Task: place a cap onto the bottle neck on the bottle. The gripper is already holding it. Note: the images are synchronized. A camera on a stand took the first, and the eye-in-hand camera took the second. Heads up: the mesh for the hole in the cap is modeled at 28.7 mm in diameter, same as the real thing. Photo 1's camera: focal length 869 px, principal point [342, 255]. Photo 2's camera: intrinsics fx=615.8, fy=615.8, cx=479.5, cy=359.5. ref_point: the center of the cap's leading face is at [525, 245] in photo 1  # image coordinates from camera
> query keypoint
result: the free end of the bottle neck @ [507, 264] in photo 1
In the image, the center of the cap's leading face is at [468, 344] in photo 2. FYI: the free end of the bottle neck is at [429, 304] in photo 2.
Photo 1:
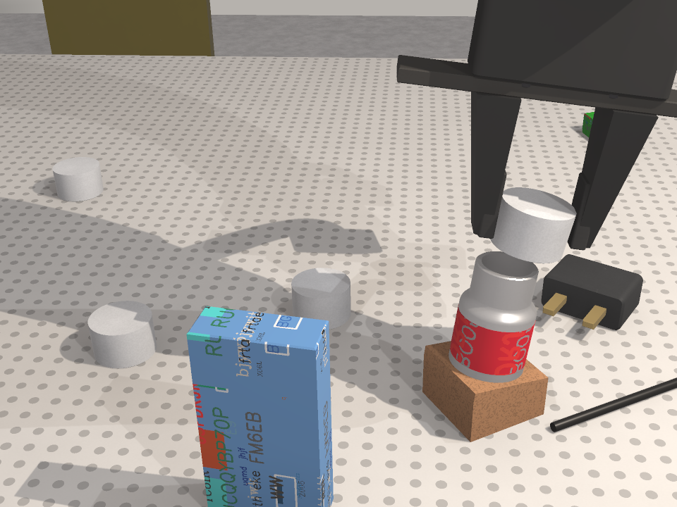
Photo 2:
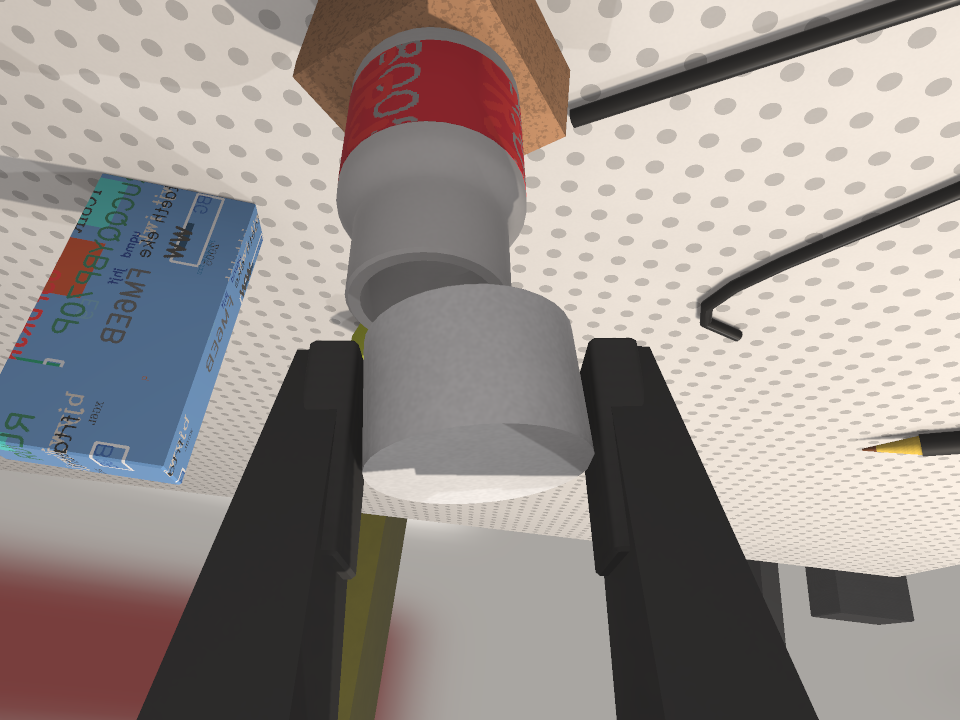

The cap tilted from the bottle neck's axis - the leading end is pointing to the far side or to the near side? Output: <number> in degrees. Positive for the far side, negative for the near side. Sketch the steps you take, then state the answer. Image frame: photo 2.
If it were straight, the cap would be seen about 58° from end-on
It's seen about 59° from end-on
Its back end leans 59 - 58 = 1° to the far side, so its leading end points to the near side
So: -1
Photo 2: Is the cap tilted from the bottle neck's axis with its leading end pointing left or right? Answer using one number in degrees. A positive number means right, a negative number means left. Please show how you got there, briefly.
Leading end at [468, 344]
20 mm back along its center line: [479, 467]
If it were straight, that would be at [469, 466]
The difference has a component of 10.0 px right
At about 7.2 px/mm, that's 10.0 / 7.2 = 1.4 mm
Its back end leans asin(1.4 / 20) = 4° that way, so its leading end points left
So: -4
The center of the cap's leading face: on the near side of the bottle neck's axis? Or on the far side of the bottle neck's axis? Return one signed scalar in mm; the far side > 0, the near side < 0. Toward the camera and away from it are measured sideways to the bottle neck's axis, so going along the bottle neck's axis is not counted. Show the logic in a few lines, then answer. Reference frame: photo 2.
Photo 2: leading end at [468, 344], bottle neck at [429, 304]
Photo 1: leading end at [525, 245], bottle neck at [507, 264]
Let g be the gap along the axis, d the offset away from photo 2's camera, and s the offset to the right in photo 2
s ≈ 6.4 mm
In photo 2 it looks 5.8 mm out along the axis: 0.81 g + 0.58 d - 0.02 s = 5.8
In photo 1 it looks 9.7 mm out along the axis: 0.91 g - 0.41 d + 0.07 s = 9.7
Solving: g = 9.1 mm, d = -2.4 mm
So: -2.4
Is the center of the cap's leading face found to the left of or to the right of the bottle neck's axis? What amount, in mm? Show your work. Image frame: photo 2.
Leading end at [468, 344], bottle neck at [429, 304]
Gap along the axis ≈ 9.1 mm
Pushed straight on, it lands at [468, 297]
Its miss has a component of 39.3 px right
Scale that way ≈ 6.11 px/mm
Offset = 39.3 / 6.11 = 6.4 mm
So: Right, 6.4 mm
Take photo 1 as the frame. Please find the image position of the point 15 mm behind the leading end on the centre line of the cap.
[535, 214]
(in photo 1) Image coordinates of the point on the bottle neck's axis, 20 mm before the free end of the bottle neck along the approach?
[516, 222]
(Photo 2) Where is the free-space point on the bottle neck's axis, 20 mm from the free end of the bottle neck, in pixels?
[425, 414]
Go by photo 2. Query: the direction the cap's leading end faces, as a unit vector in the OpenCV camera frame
[-0.08, -0.87, 0.49]
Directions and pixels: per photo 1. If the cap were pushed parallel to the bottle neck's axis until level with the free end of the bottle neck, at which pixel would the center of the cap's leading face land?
[521, 264]
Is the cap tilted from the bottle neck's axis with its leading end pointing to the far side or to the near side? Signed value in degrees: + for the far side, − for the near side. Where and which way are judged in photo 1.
1
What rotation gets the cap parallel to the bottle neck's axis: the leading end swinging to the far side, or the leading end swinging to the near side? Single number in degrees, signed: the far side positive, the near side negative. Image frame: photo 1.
-1
